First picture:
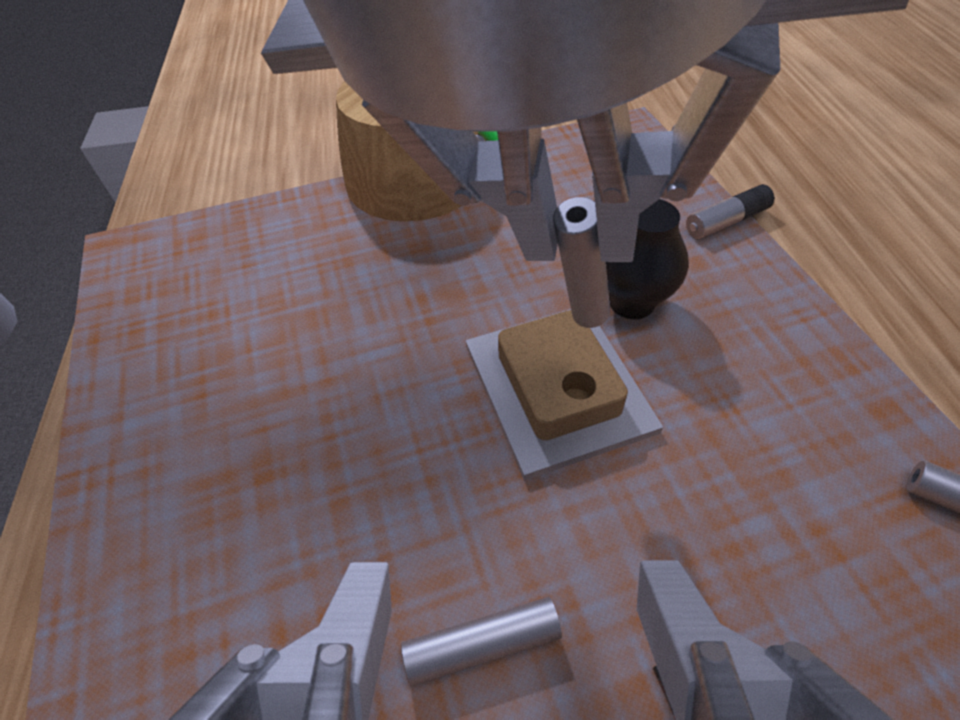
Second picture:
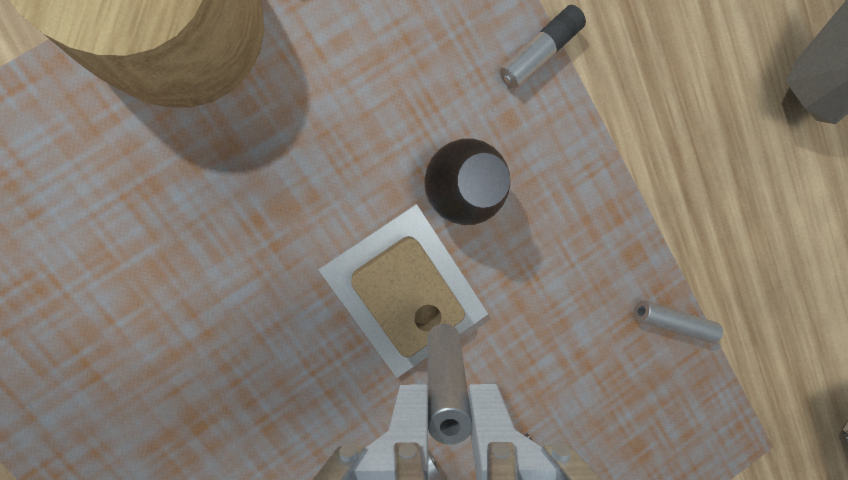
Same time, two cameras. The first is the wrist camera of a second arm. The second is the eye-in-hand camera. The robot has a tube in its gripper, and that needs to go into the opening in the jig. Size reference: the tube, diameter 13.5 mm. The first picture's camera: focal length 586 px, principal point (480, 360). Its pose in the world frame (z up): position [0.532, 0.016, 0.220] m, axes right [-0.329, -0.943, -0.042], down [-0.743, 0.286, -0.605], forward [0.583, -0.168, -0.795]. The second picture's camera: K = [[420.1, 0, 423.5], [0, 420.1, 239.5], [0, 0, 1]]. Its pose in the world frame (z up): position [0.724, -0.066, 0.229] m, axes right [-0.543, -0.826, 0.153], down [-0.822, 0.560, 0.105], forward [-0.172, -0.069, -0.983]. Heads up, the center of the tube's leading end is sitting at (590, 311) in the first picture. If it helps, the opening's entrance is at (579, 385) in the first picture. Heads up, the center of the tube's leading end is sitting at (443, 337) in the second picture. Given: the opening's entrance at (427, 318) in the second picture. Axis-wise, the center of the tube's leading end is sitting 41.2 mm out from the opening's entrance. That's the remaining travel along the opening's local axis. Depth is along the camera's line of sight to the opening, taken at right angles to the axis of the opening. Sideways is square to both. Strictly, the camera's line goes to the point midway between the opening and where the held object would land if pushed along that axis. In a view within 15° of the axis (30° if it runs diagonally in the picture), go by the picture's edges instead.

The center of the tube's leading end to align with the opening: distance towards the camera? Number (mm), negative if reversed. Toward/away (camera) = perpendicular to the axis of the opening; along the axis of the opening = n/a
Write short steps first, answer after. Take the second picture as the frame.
The second picture: tip at (443, 337), opening at (427, 318)
The first picture: tip at (590, 311), opening at (579, 385)
Let g be the gap along the axis, d the offset away from the second picture's camera, and s the offset to the right in the second picture
s ≈ 1.7 mm
In the second picture it looks 10.4 mm out along the axis: 0.33 g + 0.95 d - 0.01 s = 10.4
In the first picture it looks 26.8 mm out along the axis: 0.58 g - 0.72 d + 0.39 s = 26.8
Solving: g = 41.0 mm, d = -3.3 mm
So: -3.3
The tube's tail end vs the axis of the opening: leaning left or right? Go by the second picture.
Left
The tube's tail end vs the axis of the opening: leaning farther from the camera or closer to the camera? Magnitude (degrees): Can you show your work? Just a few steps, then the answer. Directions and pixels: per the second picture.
Tip at (443, 337)
50 mm back along its center line: (449, 422)
If it were straight, that would be at (476, 392)
The difference has a component of 14.0 px farther from the camera
At about 3.01 px/mm, that's 14.0 / 3.01 = 4.7 mm
Its tail end leans asin(4.7 / 50) = 5° that way, so its tip points closer to the camera
So: 5 degrees farther
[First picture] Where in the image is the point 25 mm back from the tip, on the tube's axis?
(584, 270)
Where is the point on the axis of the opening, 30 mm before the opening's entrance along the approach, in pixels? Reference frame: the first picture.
(586, 339)
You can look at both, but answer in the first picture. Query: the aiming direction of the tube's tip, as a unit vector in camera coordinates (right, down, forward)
[0.24, 0.46, 0.85]
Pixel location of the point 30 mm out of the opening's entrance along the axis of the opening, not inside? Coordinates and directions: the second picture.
(438, 337)
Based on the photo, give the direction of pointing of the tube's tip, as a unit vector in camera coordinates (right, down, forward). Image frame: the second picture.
[0.01, -0.30, 0.95]
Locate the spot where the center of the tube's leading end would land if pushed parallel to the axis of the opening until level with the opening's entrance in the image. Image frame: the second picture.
(427, 311)
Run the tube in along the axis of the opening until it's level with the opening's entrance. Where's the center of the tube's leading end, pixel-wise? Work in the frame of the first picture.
(580, 378)
